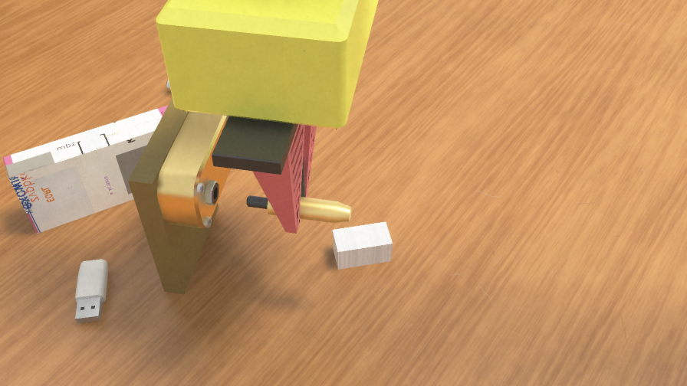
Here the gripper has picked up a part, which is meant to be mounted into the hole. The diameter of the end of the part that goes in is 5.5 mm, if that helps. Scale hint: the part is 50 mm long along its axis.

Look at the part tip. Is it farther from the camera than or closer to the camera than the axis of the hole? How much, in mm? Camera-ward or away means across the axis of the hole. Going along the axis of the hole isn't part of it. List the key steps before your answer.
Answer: Tip at (247, 200), hole at (215, 193)
Gap along the axis ≈ 16.2 mm
Pushed straight in, it lands at (214, 196)
Its miss has a component of 0.2 px closer to the camera
Scale that way ≈ 0.62 px/mm
Offset = 0.2 / 0.62 = 0.3 mm
Final answer: 0.3 mm closer

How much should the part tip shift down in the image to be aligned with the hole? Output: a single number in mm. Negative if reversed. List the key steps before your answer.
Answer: Tip at (247, 200), hole at (215, 193)
Gap along the axis ≈ 16.2 mm
Pushed straight in, it lands at (214, 196)
Its miss has a component of 3.2 px down in the image
Scale that way ≈ 2.08 px/mm
Offset = 3.2 / 2.08 = 1.5 mm
Final answer: -1.5

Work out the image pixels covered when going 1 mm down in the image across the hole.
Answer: 2.1

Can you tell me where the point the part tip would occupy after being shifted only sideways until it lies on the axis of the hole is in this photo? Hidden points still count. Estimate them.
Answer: (248, 197)
